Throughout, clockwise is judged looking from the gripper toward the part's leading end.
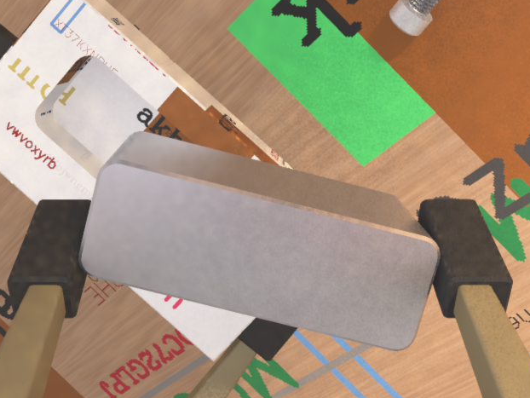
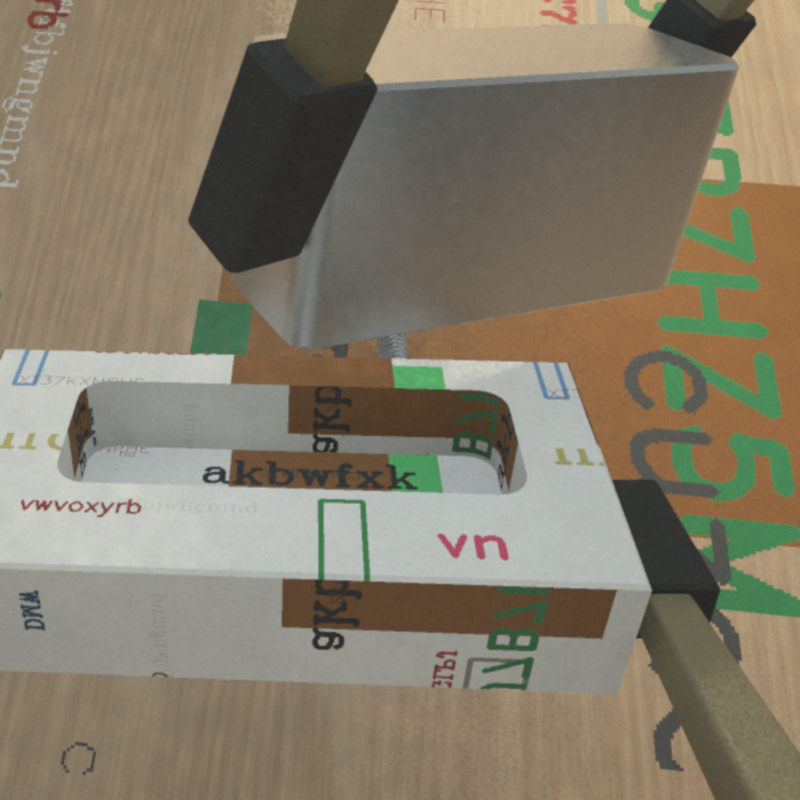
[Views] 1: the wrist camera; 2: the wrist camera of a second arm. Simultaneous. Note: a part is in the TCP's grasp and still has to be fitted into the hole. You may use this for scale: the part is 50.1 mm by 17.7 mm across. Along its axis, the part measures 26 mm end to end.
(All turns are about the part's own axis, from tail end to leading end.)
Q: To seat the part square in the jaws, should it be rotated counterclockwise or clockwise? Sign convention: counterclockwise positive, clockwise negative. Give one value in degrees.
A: 14.5

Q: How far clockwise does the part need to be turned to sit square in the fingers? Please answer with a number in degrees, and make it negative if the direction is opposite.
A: -14.5
